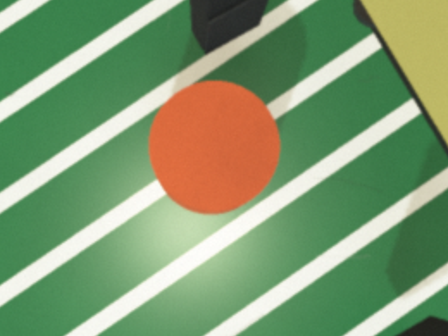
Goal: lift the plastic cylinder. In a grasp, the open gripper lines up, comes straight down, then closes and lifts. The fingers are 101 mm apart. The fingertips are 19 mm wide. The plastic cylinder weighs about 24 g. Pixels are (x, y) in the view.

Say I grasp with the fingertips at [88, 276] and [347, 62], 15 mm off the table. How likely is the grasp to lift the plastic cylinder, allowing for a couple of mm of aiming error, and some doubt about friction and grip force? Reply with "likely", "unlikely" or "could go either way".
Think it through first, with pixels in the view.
Way in: clear.
The fingers overlap it by 9 mm from their tips.
Width at the pads: 36 mm
Once gripped, the pads press on it head-on.
Weight: about 24 g
Center of mass: [212, 151], 5 mm horizontally from the middle of where it's gripped
The pads can hold that.
Answer: likely
